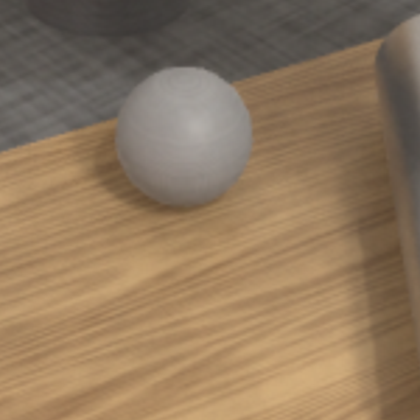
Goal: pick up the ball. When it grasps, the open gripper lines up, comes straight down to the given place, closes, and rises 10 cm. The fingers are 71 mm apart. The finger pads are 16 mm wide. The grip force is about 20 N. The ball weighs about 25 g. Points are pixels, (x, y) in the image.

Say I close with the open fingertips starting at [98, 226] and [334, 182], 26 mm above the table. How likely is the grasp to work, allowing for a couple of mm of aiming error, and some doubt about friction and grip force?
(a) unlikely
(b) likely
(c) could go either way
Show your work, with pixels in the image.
Way in: clear.
Between the pads: nothing. They close 10 mm to the side of it.
Answer: a
